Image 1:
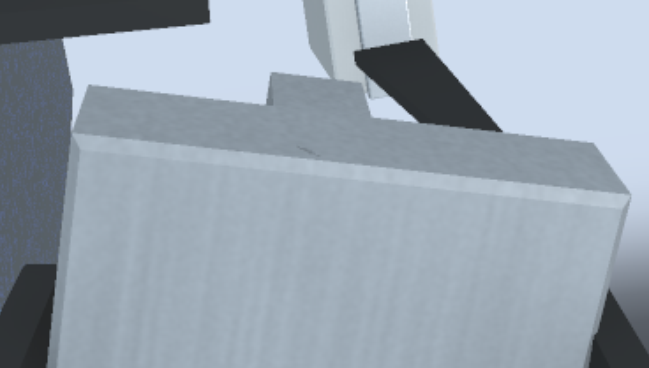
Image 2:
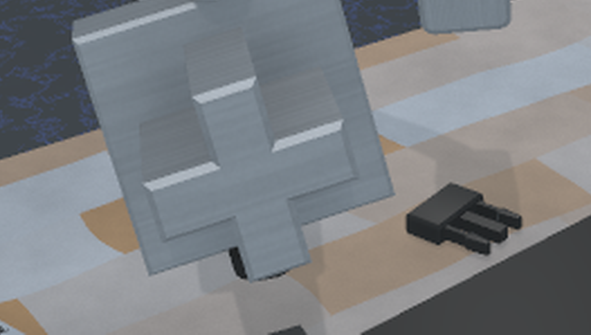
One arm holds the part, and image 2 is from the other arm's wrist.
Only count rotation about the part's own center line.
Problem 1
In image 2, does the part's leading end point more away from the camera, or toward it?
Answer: toward
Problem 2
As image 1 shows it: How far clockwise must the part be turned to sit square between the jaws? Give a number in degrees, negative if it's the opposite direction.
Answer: -8
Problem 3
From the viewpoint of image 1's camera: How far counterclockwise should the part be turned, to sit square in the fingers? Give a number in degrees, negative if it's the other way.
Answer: +8
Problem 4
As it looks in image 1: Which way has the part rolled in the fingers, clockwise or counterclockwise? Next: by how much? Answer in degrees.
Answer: clockwise, 8°
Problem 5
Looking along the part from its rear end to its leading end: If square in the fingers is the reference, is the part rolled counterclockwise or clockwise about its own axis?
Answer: clockwise
